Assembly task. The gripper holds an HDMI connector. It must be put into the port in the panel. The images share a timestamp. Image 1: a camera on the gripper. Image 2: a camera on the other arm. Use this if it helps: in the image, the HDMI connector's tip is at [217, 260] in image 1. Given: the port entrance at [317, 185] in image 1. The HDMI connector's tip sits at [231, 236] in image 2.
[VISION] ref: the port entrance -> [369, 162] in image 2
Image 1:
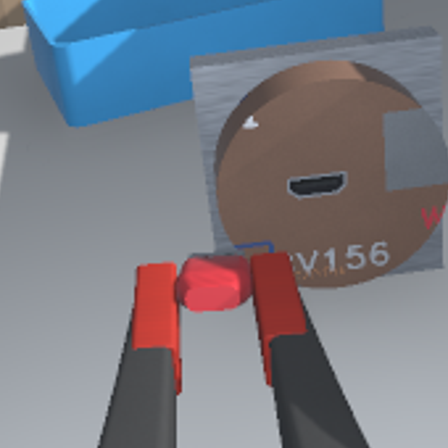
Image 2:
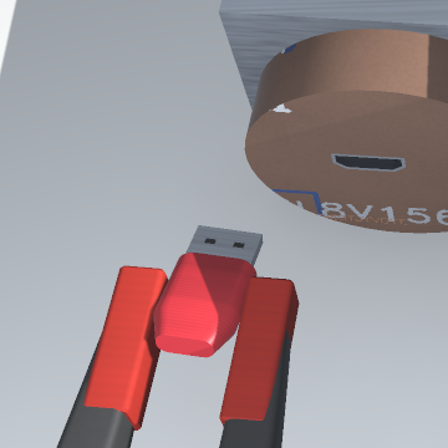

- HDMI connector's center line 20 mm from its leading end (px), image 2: [201, 307]
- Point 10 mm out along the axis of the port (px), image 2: [362, 204]
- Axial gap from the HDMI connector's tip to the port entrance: 14.9 mm
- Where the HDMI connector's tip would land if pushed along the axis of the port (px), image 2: [245, 175]
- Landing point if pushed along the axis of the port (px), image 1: [214, 229]
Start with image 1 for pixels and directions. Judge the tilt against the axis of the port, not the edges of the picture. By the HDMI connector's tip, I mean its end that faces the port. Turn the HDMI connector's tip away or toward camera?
toward
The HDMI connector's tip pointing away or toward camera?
away
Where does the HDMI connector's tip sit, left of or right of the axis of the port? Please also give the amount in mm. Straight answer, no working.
29.5 mm left
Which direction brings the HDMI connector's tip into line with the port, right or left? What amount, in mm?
29.5 mm right
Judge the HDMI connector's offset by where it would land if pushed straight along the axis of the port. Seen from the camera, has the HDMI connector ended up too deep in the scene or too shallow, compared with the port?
Too deep
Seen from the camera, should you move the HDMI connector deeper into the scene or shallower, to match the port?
Shallower
